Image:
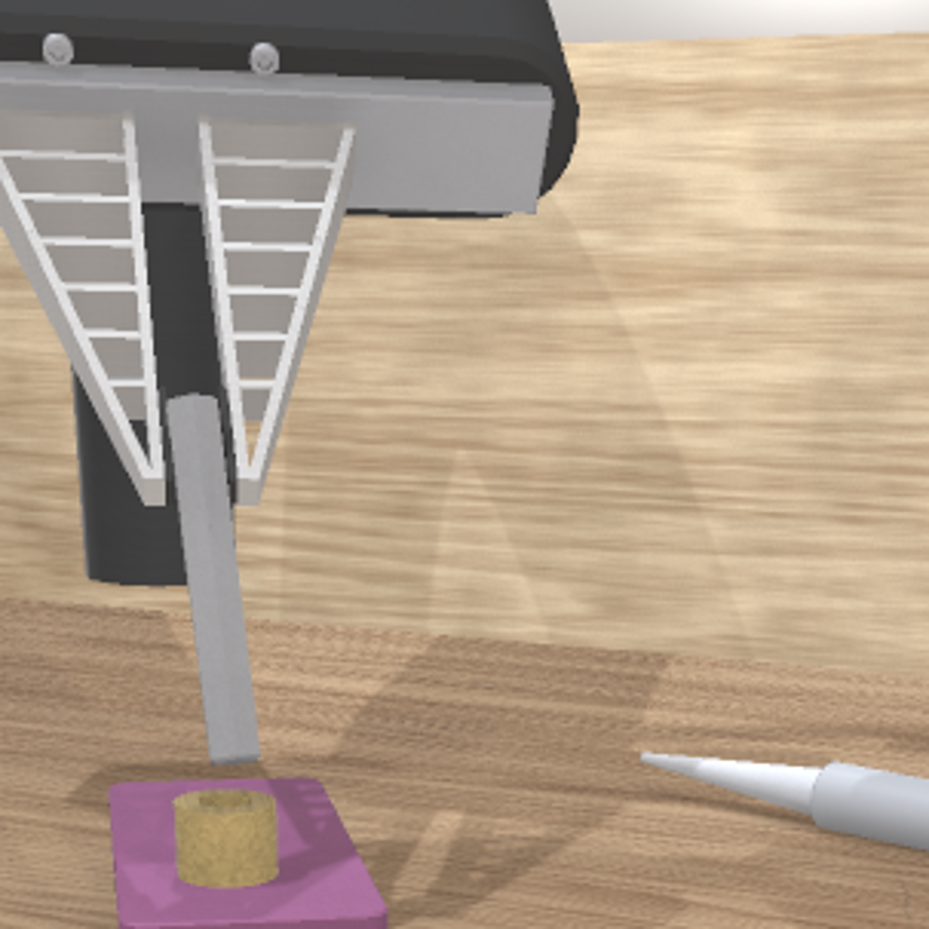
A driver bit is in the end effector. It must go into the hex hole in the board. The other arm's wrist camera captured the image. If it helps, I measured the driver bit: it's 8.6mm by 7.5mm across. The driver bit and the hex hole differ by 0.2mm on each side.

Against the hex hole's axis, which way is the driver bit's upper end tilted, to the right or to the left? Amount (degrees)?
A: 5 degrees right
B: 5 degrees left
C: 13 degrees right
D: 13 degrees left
B
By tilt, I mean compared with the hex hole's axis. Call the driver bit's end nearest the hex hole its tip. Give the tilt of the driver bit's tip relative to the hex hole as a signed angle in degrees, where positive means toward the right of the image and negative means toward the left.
+5°
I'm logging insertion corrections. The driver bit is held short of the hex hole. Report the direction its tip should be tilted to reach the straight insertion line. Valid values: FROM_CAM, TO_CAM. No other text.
FROM_CAM
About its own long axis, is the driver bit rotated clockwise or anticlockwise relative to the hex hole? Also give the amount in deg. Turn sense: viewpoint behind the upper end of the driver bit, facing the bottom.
0 degrees
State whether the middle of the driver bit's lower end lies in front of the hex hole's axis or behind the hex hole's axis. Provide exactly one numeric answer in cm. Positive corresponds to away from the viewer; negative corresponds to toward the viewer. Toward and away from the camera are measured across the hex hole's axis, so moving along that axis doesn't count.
0.16
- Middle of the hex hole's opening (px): (225, 800)
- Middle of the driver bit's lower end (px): (235, 762)
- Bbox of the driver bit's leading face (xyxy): [214, 758, 257, 765]
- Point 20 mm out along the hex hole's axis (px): (219, 667)
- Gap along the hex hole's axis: 0.55 cm
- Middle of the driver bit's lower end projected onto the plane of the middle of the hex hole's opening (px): (237, 798)
